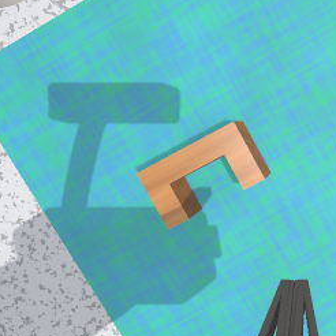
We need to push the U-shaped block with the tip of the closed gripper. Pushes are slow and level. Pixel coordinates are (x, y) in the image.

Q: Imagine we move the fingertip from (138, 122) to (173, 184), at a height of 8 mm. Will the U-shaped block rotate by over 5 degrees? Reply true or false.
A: true
